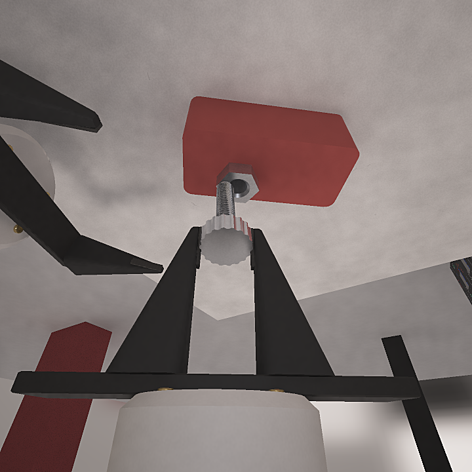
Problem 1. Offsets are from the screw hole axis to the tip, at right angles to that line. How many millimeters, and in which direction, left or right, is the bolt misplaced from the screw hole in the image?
7.3 mm, left
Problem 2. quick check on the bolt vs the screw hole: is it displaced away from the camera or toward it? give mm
toward the camera, 1.6 mm
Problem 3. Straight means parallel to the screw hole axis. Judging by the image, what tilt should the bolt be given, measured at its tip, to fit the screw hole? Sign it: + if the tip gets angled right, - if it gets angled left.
2°
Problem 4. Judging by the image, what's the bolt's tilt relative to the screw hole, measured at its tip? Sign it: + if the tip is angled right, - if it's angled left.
-2°
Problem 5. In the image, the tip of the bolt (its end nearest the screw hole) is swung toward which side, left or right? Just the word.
left
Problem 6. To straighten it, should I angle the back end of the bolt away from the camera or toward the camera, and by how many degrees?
Away from the camera, 8 degrees
